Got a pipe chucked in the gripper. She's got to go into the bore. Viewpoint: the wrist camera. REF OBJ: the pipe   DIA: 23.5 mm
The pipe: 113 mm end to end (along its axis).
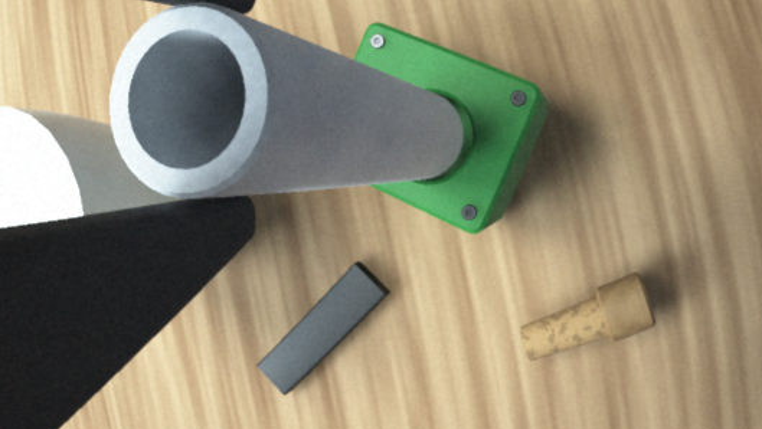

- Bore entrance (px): (428, 136)
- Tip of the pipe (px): (420, 135)
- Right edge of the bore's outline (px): (472, 134)
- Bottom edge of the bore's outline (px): (429, 181)
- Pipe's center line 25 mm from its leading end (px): (394, 131)
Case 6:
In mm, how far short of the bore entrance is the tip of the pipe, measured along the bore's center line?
Hard to tell when looking along the axis: roughly 0 to 10 mm. A side view would help.
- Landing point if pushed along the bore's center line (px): (426, 136)
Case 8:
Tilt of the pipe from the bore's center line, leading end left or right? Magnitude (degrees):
0°
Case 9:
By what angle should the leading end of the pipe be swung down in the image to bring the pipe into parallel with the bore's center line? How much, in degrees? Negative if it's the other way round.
0
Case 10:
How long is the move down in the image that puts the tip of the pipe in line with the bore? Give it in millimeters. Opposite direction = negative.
0.1
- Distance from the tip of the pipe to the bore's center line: 0.6 mm
